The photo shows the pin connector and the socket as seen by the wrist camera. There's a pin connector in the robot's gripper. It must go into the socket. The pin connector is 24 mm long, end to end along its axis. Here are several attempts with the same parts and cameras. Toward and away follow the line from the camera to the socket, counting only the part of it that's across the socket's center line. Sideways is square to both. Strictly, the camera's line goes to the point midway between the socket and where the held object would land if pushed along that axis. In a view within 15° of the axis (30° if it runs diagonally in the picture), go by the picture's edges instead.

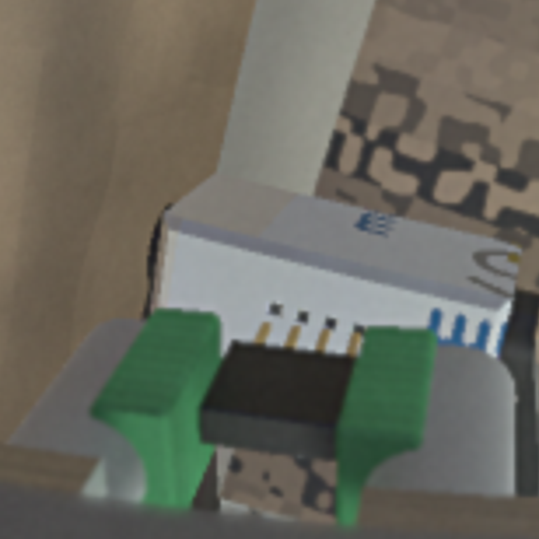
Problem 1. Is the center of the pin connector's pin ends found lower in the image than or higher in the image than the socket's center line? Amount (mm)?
higher, 1 mm
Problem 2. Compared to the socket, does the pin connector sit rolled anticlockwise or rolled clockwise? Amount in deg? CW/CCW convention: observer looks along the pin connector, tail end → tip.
anticlockwise, 6°
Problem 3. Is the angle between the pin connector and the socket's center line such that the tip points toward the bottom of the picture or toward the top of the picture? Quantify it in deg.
up, 5°
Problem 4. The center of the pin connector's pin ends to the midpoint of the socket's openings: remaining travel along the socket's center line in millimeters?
7 mm

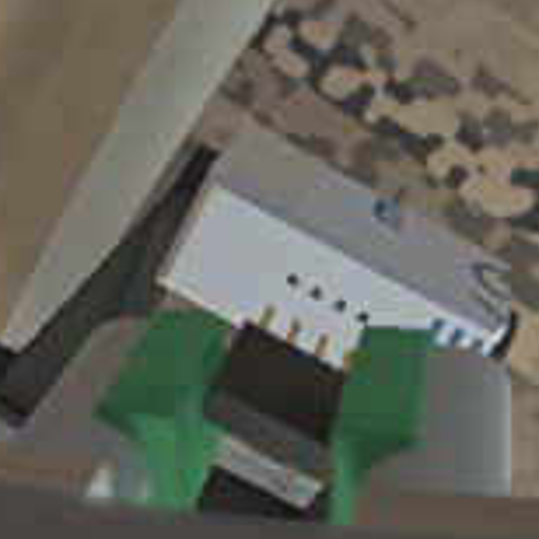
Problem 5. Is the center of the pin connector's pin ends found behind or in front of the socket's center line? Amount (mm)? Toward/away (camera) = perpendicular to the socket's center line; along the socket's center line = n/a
in front, 4 mm
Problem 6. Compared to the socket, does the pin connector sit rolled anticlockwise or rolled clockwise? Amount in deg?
0°
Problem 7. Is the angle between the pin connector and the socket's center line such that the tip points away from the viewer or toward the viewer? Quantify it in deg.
0°
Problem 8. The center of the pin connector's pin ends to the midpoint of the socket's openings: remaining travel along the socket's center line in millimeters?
18 mm

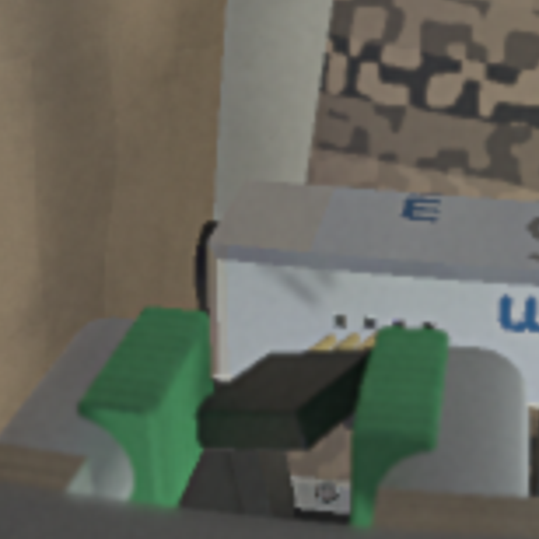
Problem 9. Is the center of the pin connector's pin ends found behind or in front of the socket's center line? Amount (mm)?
in front, 1 mm
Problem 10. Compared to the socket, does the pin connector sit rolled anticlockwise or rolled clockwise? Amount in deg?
anticlockwise, 22°
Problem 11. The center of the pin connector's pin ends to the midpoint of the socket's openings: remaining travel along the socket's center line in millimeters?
5 mm

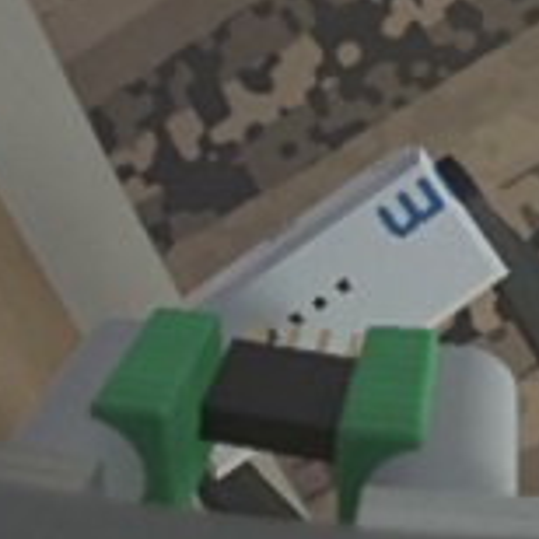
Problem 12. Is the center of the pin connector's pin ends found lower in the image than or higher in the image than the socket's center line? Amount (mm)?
lower, 2 mm
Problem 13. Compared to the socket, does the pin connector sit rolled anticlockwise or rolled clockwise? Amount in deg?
clockwise, 42°
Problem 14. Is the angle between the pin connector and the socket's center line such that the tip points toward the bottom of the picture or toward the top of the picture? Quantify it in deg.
up, 17°
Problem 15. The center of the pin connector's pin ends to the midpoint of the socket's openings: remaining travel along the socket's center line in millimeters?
Can't tell exactly from nearly end-on: probably 0 to 9 mm. A side view would settle it.
